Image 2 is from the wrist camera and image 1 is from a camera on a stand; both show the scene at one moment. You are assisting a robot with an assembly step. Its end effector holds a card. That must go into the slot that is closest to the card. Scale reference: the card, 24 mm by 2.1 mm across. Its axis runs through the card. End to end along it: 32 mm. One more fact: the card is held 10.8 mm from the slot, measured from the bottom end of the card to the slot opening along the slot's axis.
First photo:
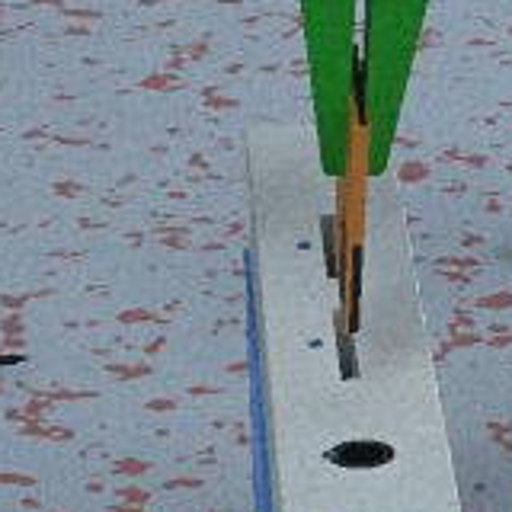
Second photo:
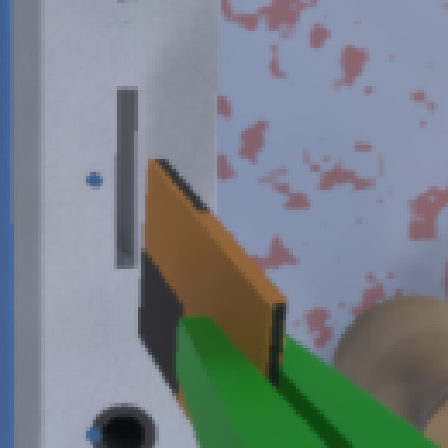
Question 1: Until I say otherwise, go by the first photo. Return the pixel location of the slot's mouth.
(345, 343)
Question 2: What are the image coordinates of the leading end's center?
(346, 287)
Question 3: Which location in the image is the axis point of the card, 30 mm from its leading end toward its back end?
(355, 96)
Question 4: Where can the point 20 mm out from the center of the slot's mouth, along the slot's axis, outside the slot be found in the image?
(341, 212)
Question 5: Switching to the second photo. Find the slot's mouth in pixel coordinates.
(126, 179)
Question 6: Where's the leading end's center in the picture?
(150, 247)
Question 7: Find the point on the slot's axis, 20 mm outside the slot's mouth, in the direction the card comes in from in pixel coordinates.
(173, 233)
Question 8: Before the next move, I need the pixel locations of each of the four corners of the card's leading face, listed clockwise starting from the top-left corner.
(147, 157), (164, 157), (153, 332), (136, 333)
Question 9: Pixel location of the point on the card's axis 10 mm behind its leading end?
(180, 290)
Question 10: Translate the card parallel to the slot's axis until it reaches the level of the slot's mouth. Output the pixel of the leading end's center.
(126, 217)
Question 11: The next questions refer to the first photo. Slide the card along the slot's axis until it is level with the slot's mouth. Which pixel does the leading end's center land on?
(348, 358)
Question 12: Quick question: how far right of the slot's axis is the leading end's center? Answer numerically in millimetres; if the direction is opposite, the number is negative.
0.3
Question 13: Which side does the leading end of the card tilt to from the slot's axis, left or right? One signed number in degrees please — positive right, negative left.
-4
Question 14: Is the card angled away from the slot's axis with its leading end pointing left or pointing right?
left
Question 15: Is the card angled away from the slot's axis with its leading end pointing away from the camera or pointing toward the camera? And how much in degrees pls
away, 8 degrees
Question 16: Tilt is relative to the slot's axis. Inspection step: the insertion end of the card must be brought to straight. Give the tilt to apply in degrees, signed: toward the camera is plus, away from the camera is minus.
8°
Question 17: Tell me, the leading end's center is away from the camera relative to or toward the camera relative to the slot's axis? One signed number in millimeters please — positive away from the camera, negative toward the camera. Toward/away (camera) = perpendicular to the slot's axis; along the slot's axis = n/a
-5.2
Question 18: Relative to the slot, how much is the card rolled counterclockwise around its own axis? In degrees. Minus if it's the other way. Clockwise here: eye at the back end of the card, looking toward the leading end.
0
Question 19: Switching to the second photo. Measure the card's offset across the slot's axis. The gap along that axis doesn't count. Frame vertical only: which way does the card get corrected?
Toward the top
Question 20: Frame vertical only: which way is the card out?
Toward the bottom
